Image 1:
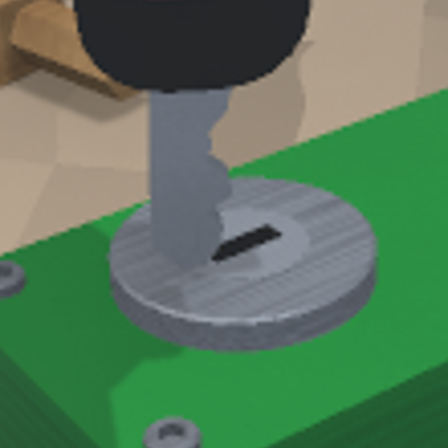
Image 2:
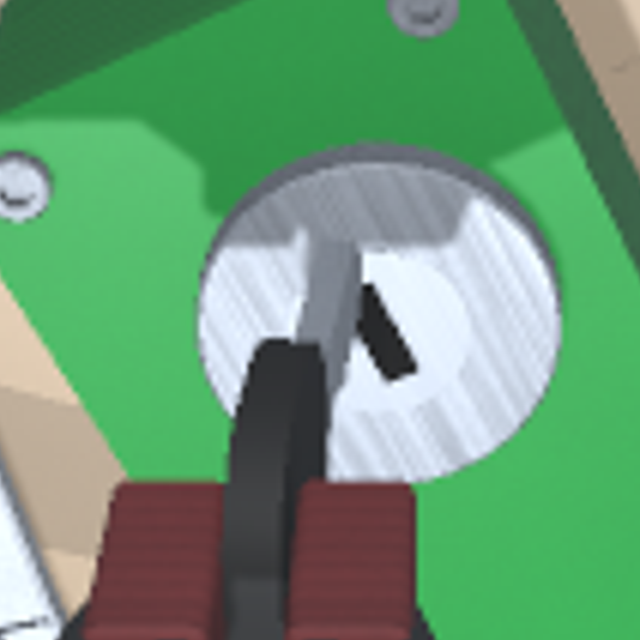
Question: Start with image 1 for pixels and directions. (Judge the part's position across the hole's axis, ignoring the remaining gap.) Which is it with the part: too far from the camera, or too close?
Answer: Too close to the camera, 3 mm.
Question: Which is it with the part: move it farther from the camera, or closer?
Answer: Move it farther from the camera, 3 mm.
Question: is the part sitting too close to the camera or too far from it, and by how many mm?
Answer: too close to the camera, 3 mm
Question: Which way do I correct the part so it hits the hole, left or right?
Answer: right
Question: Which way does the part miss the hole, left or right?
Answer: left
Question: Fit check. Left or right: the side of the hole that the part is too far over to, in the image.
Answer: Left
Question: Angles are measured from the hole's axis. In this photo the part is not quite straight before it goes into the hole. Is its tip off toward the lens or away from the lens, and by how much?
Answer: Away from the lens, 6°
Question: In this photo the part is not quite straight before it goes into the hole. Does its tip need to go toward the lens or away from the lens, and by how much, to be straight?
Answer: Toward the lens, 6°
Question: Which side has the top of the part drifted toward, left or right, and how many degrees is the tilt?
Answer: Right, 3°
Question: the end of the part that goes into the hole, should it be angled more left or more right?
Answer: right
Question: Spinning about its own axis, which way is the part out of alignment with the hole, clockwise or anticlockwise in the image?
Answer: It's out clockwise.
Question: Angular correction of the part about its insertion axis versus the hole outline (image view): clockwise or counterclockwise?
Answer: counterclockwise
